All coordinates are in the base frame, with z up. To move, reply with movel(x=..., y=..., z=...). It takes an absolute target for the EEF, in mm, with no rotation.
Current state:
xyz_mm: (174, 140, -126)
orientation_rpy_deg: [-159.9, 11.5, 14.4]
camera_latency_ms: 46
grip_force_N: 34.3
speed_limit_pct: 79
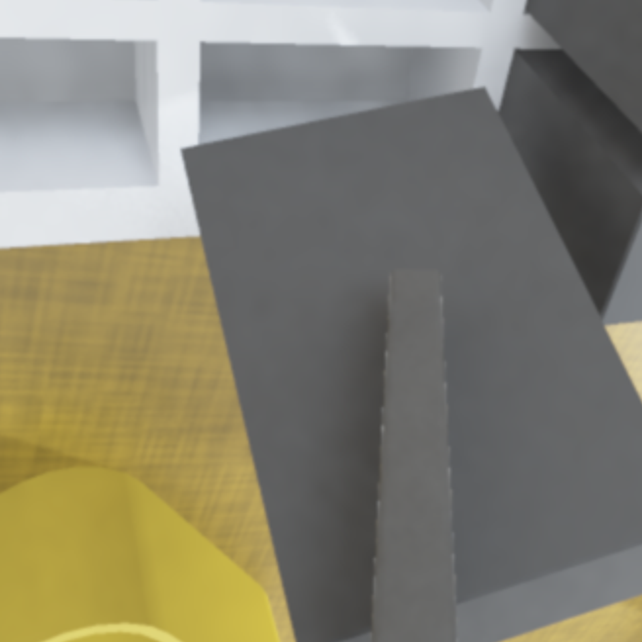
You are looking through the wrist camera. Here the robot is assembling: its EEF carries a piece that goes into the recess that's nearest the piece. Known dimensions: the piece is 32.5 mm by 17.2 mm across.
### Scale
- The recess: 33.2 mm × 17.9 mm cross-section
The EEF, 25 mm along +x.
movel(x=199, y=140, z=-126)

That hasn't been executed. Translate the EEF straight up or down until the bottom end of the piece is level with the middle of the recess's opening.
movel(x=174, y=140, z=-136)
